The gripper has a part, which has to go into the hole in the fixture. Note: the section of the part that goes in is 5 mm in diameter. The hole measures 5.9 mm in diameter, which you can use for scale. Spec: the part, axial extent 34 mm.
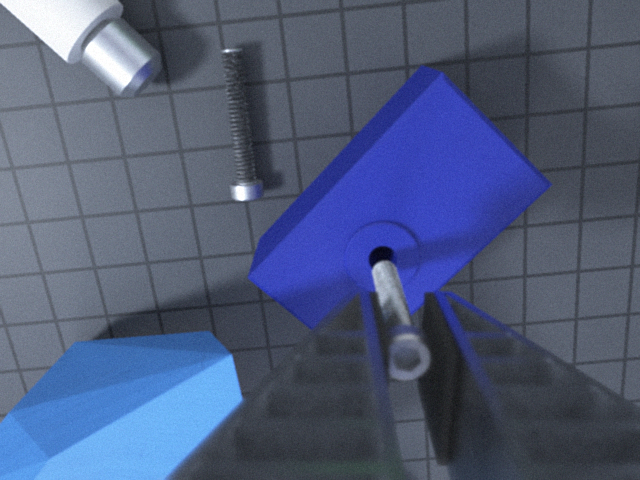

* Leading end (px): (384, 271)
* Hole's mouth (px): (382, 259)
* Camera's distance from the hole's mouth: 12.4 cm
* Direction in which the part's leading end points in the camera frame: [0.00, -0.34, 0.94]
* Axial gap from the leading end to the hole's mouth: 0.0044 m
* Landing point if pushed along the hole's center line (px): (382, 263)
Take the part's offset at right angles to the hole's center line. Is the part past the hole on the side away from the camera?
Yes
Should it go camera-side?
Yes.
